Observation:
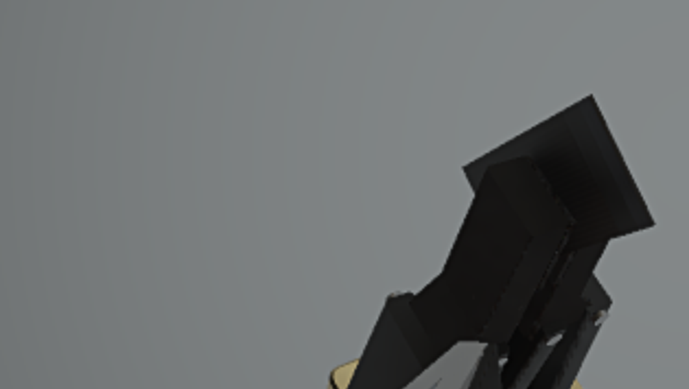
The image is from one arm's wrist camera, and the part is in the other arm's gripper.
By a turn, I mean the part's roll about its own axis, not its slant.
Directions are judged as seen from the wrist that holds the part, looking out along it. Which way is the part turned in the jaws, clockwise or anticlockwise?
Clockwise
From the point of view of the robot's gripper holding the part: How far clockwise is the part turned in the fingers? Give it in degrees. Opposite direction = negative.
+8
